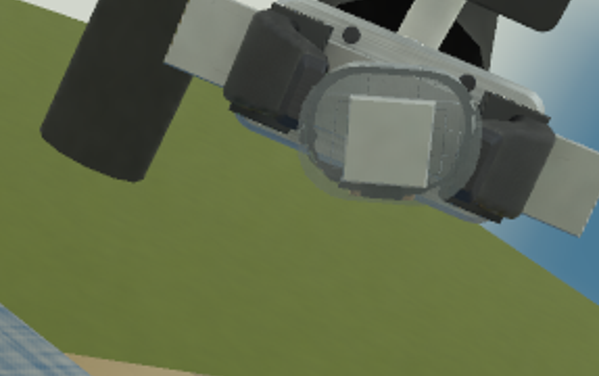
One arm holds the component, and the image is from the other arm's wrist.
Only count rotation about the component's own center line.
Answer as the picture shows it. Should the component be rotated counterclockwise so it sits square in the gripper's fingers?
no
